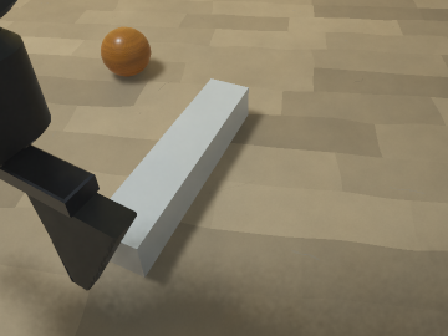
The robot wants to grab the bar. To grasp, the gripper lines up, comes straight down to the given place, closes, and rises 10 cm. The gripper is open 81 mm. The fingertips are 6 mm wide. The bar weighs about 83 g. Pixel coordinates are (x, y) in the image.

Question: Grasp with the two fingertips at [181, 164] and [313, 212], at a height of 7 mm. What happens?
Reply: A finger hits the bar on the way in.
